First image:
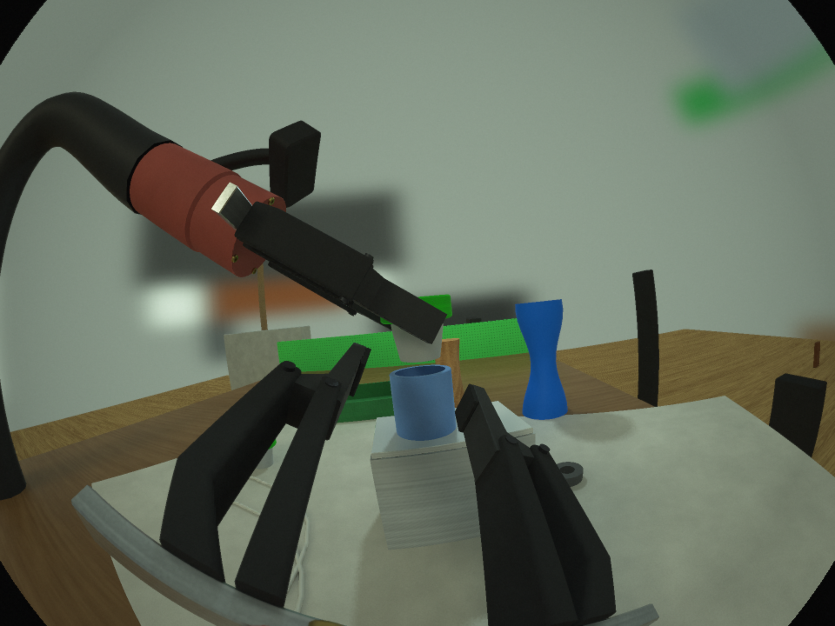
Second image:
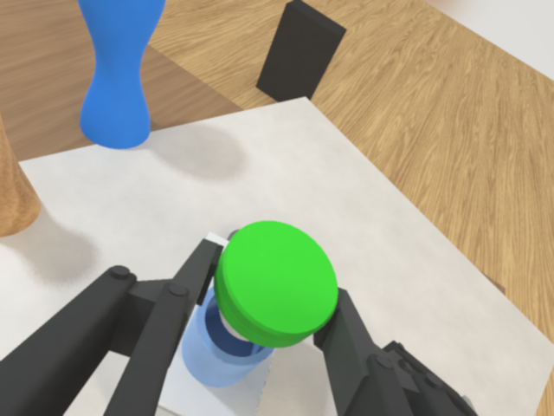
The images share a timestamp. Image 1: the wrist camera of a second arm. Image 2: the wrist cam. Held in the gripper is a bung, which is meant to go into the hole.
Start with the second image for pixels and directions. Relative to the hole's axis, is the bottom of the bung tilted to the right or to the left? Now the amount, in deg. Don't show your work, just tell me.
3° left

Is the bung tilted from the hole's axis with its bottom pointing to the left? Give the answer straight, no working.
yes

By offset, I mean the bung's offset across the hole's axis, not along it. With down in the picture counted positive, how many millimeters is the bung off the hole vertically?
-1 mm

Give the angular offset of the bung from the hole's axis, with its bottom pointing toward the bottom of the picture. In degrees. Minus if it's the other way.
-1

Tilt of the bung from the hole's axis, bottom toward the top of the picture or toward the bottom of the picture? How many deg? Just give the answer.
1° up

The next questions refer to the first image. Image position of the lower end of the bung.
(420, 358)

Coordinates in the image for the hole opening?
(420, 370)

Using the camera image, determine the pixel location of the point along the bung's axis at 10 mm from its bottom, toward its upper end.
(418, 342)

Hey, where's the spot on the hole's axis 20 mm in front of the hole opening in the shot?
(416, 338)

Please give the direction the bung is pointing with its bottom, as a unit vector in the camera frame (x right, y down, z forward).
[0.10, 0.99, 0.04]

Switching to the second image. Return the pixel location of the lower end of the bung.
(248, 310)

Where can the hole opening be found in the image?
(240, 319)

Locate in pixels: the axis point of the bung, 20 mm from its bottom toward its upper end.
(265, 291)

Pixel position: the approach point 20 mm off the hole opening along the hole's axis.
(254, 300)

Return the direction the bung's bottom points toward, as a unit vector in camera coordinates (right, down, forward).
[-0.39, 0.58, 0.72]

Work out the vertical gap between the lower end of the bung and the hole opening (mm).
8

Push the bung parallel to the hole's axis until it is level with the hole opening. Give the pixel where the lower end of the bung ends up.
(242, 317)

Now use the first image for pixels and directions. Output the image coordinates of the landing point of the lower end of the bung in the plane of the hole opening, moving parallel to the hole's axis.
(421, 370)

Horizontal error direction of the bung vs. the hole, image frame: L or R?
R

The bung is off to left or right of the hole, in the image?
Right
